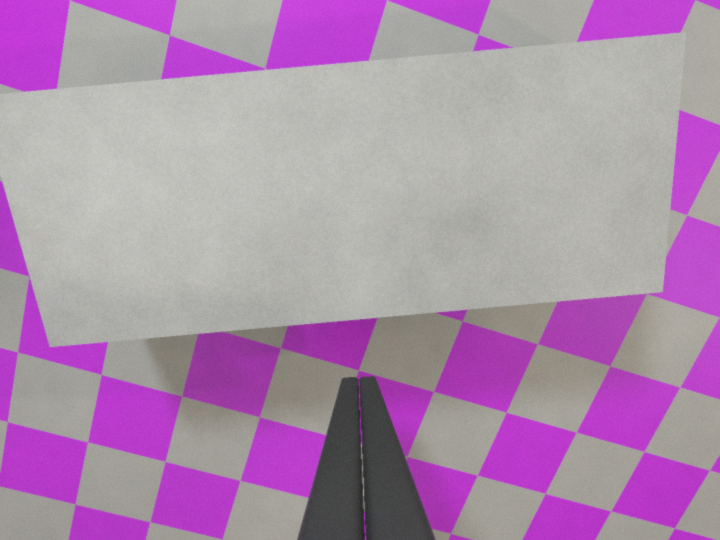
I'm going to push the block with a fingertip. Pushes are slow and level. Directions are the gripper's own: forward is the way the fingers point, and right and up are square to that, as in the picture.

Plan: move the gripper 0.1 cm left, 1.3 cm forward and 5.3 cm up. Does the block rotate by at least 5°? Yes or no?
No
